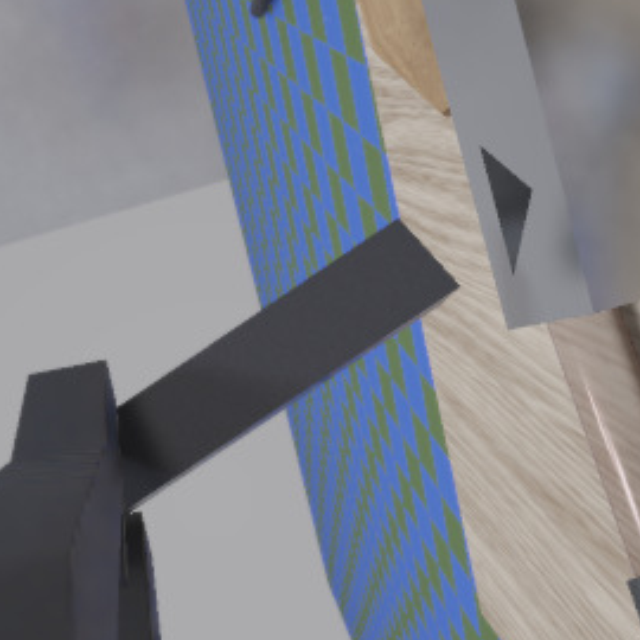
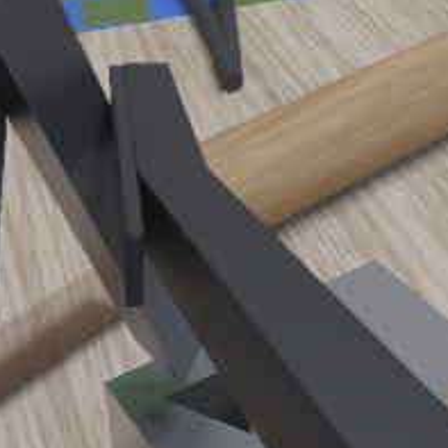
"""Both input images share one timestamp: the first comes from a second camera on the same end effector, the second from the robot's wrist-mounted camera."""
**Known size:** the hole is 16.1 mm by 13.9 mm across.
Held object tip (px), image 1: (433,269)
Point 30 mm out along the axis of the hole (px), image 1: (257,277)
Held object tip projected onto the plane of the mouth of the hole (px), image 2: (180,389)

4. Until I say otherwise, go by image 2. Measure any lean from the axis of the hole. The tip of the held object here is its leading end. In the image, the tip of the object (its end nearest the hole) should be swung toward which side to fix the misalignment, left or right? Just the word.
left

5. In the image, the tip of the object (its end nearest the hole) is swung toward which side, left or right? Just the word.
right
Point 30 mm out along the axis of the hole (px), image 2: (213,247)

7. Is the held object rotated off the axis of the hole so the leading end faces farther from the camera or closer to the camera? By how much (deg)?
8 degrees farther

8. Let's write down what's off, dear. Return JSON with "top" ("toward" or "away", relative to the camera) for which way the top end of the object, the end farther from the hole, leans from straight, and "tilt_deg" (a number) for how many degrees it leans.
{"top": "toward", "tilt_deg": 8}
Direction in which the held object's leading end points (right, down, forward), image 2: [0.32, 0.72, 0.62]
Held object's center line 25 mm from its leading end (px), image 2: (121,243)
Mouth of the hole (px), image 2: (219,395)
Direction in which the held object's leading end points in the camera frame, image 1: [0.83, -0.55, -0.05]

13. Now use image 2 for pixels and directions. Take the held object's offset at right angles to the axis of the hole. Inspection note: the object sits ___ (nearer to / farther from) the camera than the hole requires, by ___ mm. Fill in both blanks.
Farther from, 2 mm

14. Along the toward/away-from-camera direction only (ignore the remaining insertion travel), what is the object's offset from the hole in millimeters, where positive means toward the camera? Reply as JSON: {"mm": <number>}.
{"mm": -2}
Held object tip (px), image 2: (177,347)
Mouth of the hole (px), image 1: (507,204)
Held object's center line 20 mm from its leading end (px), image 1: (294,363)

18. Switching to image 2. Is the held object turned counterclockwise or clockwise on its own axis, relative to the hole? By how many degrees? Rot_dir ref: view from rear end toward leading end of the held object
24 degrees clockwise
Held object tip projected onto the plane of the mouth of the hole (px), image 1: (506,248)

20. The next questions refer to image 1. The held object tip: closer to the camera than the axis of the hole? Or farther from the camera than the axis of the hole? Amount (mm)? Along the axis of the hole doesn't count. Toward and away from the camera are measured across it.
4 mm farther

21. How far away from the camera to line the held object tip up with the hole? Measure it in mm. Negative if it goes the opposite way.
-4
